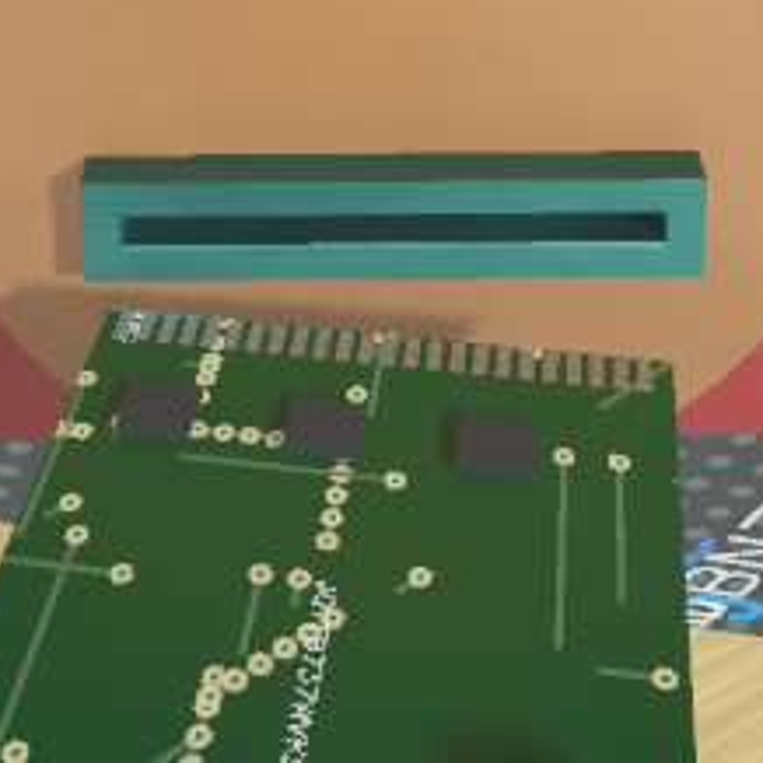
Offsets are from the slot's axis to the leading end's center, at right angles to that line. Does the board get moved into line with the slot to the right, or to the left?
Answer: right
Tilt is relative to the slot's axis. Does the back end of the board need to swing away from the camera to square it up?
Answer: Yes
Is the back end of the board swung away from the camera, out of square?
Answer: No
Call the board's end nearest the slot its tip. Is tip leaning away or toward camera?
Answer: away
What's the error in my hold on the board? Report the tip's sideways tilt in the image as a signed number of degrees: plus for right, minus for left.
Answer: 9°
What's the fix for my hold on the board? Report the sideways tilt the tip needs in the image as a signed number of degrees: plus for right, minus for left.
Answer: -9°
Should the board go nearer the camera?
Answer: Yes
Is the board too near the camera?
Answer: No
